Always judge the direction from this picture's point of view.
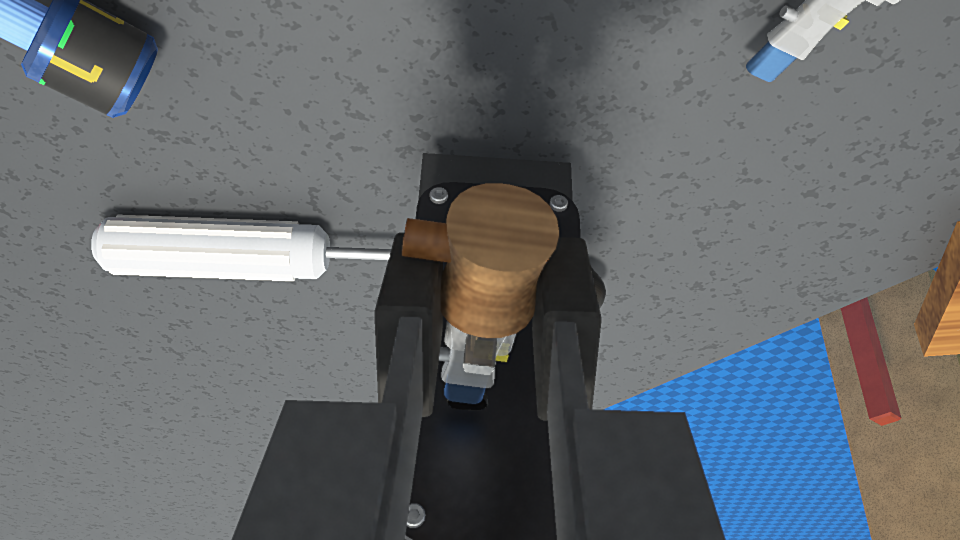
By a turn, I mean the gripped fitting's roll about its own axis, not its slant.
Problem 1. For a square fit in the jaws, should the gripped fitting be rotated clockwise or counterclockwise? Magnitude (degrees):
Counterclockwise, 3°
